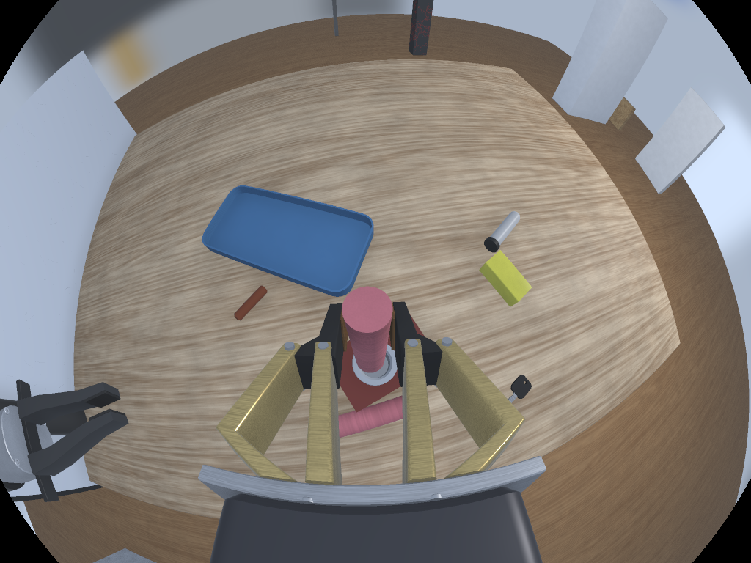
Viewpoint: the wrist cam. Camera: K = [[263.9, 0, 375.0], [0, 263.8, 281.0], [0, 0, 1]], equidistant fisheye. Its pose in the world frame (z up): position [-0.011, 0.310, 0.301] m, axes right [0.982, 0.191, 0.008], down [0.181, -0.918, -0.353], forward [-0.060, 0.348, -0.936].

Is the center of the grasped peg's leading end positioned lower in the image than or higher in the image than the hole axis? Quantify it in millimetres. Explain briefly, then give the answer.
Leading end at (370,359), hole at (375,362)
Gap along the axis ≈ 11.9 mm
Pushed straight in, it lands at (370,359)
Its miss has a component of 3.0 px toward the top of the picture
Scale that way ≈ 1.09 px/mm
Offset = 3.0 / 1.09 = 2.8 mm
Final answer: Higher, 2.8 mm
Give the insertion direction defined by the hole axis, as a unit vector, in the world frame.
[0.00, 0.00, -1.00]
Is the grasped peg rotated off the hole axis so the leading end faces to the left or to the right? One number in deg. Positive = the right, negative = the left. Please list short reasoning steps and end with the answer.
Leading end at (370,359)
50 mm back along its center line: (369,342)
If it were straight, that would be at (369,354)
The difference has a component of 0.3 px to the left
At about 1.47 px/mm, that's 0.3 / 1.47 = 0.2 mm
Its top leans asin(0.2 / 50) = 0° that way
Final answer: 0
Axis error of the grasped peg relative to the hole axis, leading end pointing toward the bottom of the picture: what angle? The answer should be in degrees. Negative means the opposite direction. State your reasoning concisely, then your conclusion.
Leading end at (370,359)
50 mm back along its center line: (369,342)
If it were straight, that would be at (369,354)
The difference has a component of 11.4 px toward the top of the picture
At about 1.44 px/mm, that's 11.4 / 1.44 = 7.9 mm
Its top leans asin(7.9 / 50) = 9° that way, so its leading end points toward the bottom of the picture
Final answer: 9
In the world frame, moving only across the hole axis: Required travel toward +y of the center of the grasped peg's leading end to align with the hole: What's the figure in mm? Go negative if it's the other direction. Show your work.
Move to the right ≈ 4.2 mm, along [0.98, 0.19, 0.00]
Move toward the bottom of the picture ≈ 2.8 mm, along [0.19, -0.98, 0.00]
y: 4.2 × 0.19 + 2.8 × -0.98 = -1.9 mm
Final answer: -1.9
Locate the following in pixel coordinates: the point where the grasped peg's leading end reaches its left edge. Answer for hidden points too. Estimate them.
(356,358)
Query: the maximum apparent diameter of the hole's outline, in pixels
30 px
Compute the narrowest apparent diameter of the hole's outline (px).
30 px
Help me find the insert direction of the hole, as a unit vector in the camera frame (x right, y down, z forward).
[-0.01, 0.35, 0.94]
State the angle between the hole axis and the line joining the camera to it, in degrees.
3°
